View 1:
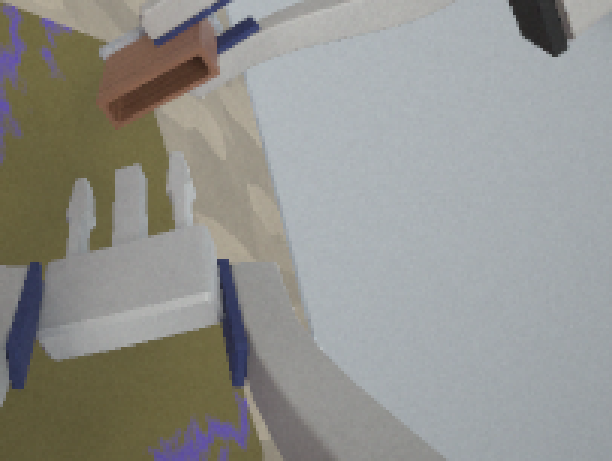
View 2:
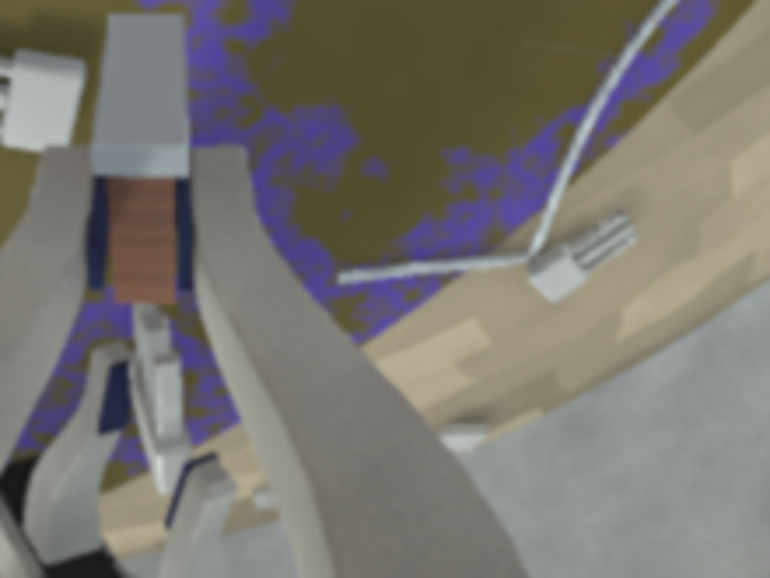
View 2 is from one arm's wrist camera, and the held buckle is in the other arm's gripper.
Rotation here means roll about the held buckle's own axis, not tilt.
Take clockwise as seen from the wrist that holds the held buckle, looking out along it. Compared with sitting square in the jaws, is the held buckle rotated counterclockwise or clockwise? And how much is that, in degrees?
Counterclockwise, 18 deg
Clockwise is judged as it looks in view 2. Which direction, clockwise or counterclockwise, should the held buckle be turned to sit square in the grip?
Counterclockwise
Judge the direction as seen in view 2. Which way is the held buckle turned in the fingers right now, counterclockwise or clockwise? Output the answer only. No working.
Clockwise
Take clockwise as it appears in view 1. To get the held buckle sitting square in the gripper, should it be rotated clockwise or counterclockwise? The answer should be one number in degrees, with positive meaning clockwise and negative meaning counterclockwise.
18
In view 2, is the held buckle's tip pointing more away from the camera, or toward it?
Toward
